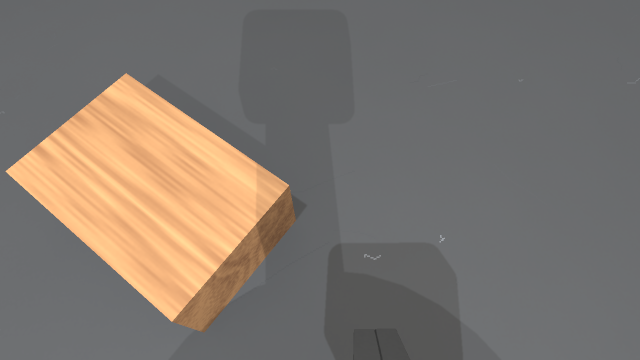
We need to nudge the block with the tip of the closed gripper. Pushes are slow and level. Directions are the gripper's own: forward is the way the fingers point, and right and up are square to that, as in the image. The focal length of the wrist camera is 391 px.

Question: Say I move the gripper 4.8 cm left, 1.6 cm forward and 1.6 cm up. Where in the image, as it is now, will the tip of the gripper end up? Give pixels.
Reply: (160, 253)

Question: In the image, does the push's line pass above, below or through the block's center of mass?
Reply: Below it

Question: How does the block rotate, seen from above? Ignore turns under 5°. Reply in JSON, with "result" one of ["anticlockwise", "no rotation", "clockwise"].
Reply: {"result": "clockwise"}

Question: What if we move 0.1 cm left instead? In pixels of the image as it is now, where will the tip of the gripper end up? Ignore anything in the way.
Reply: (369, 358)
